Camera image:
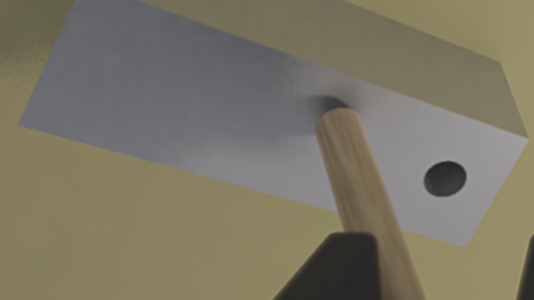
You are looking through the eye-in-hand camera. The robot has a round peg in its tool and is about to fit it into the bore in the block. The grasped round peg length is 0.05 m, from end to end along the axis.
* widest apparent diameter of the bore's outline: 44 px
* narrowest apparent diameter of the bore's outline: 35 px
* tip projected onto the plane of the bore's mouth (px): (338, 117)
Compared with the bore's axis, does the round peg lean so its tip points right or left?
left
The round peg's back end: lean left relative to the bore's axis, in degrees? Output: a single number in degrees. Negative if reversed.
-11
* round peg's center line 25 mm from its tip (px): (385, 270)
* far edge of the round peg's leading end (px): (339, 142)
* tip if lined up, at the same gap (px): (446, 187)
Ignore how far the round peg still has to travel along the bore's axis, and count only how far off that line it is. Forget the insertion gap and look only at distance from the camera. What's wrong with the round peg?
Too close to the camera.
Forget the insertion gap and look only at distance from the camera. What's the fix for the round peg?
Move it away from the camera.
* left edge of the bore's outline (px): (423, 182)
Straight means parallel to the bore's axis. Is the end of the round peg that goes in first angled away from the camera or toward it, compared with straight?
toward
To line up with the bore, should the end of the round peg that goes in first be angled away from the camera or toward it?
away
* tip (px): (338, 125)
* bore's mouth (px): (445, 179)
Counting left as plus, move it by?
-14 mm
